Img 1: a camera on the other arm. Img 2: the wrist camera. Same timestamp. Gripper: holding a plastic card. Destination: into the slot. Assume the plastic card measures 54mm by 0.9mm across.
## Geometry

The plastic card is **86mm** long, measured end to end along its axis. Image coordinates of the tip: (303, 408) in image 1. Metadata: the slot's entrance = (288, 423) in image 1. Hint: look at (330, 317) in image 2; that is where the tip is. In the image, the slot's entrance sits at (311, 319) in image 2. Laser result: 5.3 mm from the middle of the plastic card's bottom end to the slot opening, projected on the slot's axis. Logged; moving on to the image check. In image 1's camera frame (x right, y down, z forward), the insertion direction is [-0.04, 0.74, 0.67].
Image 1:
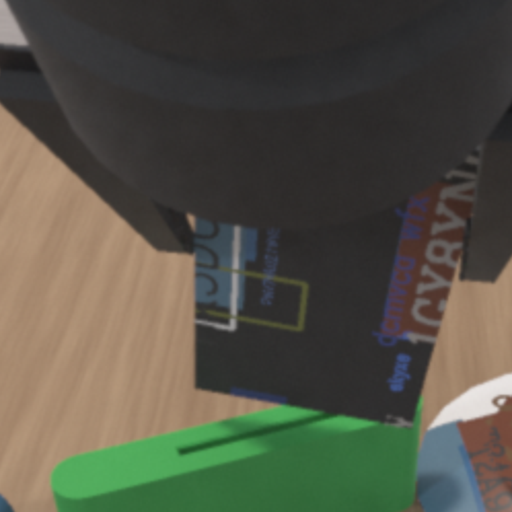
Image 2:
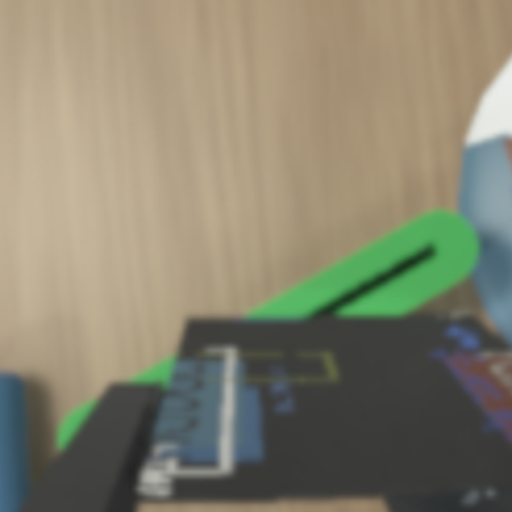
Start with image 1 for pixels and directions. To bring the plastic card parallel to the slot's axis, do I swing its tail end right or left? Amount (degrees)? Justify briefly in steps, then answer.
Tip at (303, 408)
50 mm back along its center line: (323, 264)
If it were straight, that would be at (301, 233)
The difference has a component of 20.2 px right
At about 4.75 px/mm, that's 20.2 / 4.75 = 4.3 mm
Its tail end leans asin(4.3 / 50) = 5° that way, so its tip points left
Answer: 5° left
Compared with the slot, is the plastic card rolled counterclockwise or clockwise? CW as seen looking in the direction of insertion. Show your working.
Across its tip, its midline runs from (200, 389) to (406, 427)
Matched to the slot, that would run from (202, 431) to (399, 386)
So it's rolled about 29° clockwise
Answer: Clockwise
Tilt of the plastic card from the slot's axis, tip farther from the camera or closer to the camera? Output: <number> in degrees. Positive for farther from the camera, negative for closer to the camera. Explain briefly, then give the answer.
Tip at (303, 408)
50 mm back along its center line: (323, 264)
If it were straight, that would be at (301, 233)
The difference has a component of 26.4 px closer to the camera
At about 2.62 px/mm, that's 26.4 / 2.62 = 10.1 mm
Its tail end leans asin(10.1 / 50) = 12° that way, so its tip points farther from the camera
Answer: 12
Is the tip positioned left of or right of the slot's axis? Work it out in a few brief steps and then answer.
Tip at (303, 408), slot at (288, 423)
Gap along the axis ≈ 5.3 mm
Pushed straight in, it lands at (303, 424)
Its miss has a component of 15.5 px right
Scale that way ≈ 4.03 px/mm
Offset = 15.5 / 4.03 = 3.8 mm
Answer: Right
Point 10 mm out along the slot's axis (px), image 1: (287, 393)
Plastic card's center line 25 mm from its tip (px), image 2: (343, 349)
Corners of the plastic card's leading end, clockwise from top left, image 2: (193, 317), (463, 311), (463, 316), (193, 321)
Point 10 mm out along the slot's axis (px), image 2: (308, 321)
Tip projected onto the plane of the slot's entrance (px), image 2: (331, 316)
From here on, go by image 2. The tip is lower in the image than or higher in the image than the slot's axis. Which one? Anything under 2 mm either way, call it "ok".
ok
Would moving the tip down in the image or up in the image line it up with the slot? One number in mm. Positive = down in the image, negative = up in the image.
0.6
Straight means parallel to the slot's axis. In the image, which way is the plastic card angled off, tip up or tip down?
Tip up
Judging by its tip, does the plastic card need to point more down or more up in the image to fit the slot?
down
